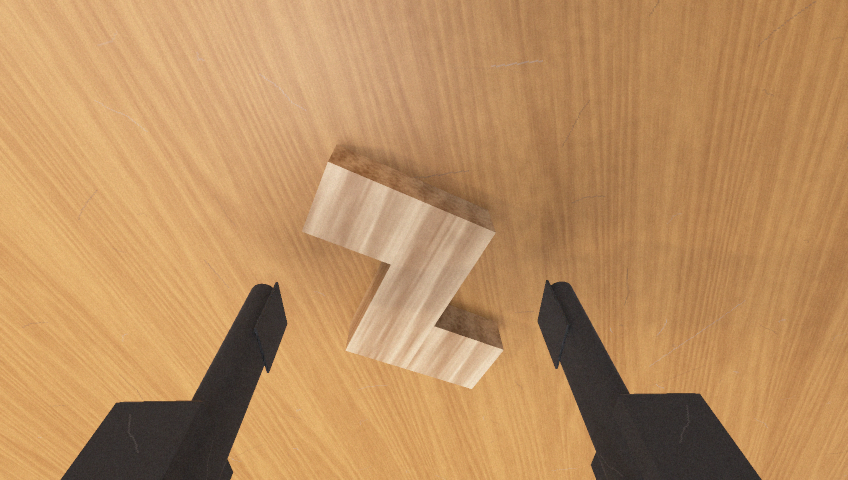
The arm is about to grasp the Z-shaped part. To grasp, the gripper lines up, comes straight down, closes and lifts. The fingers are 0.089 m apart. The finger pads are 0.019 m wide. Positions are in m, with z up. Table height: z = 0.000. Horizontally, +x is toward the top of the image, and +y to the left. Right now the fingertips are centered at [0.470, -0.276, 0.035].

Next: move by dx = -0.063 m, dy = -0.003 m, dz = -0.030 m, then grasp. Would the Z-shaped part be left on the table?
Yes

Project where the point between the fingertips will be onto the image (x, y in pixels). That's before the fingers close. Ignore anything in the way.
[420, 360]

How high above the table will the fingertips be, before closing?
0.005 m
